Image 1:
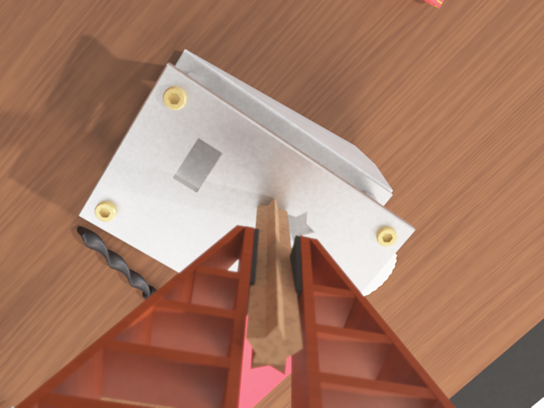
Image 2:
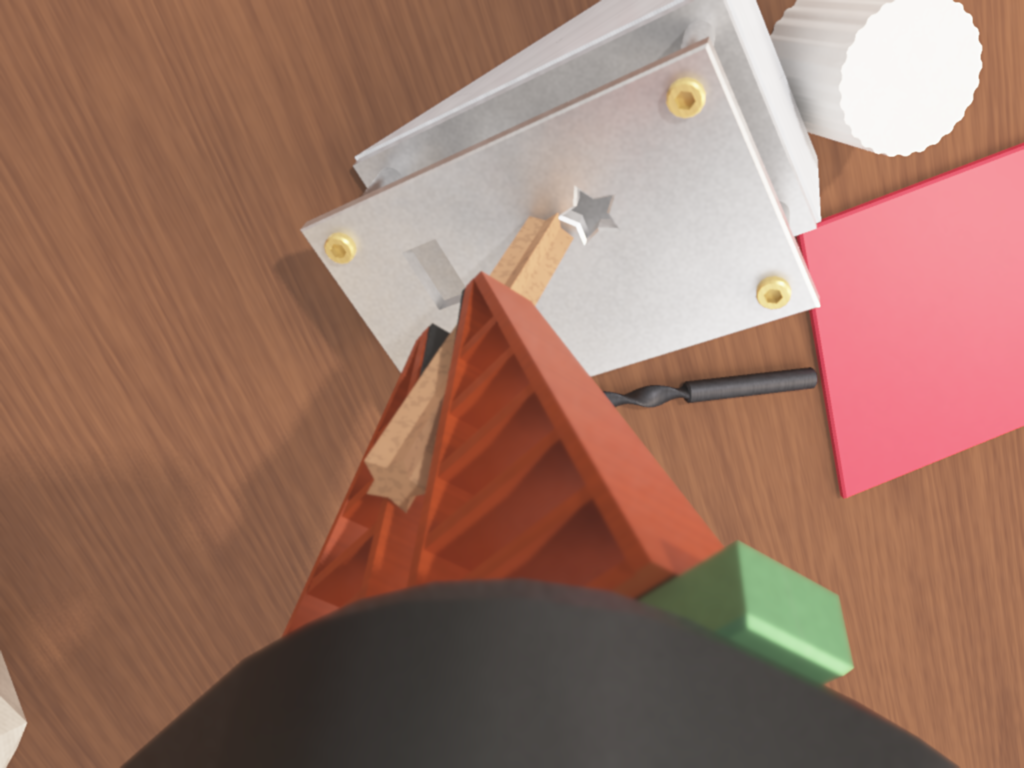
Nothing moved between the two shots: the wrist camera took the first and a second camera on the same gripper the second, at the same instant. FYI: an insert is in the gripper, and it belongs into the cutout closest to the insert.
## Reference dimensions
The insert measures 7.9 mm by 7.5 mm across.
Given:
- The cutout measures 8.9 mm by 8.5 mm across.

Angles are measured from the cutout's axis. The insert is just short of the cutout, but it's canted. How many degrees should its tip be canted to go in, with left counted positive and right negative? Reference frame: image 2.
+5.0°
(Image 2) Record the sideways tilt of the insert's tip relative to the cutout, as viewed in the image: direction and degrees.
Right, 5.0°
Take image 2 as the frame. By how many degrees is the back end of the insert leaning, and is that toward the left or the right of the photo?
5.0°, toward the left.
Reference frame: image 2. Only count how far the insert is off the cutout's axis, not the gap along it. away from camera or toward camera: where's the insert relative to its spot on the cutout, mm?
away from camera, 5.4 mm
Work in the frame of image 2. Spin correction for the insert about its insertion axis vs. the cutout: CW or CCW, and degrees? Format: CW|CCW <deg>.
CW 23.0
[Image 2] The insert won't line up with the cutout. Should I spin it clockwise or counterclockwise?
Spin it 23.0° clockwise.
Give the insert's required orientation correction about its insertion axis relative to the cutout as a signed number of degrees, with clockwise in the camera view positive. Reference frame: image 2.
23.0°
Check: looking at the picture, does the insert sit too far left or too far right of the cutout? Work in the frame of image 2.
Too far left
